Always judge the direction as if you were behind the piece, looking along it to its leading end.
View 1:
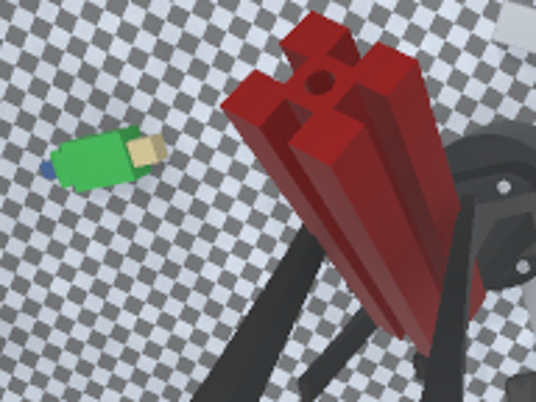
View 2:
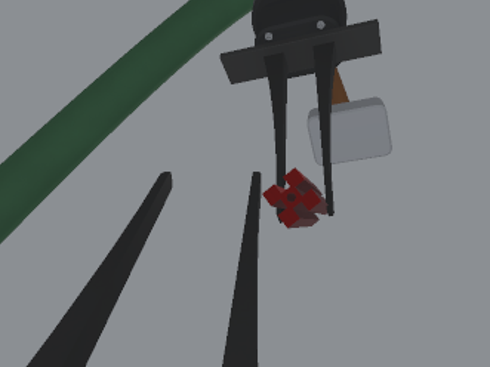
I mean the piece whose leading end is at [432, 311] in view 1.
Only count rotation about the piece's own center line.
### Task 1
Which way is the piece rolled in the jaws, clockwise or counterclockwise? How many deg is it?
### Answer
Clockwise, 30°
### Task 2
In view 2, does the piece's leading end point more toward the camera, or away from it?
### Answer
Toward
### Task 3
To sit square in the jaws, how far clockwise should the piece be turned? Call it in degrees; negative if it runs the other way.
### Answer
-30
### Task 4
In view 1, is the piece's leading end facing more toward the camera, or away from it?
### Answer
Away
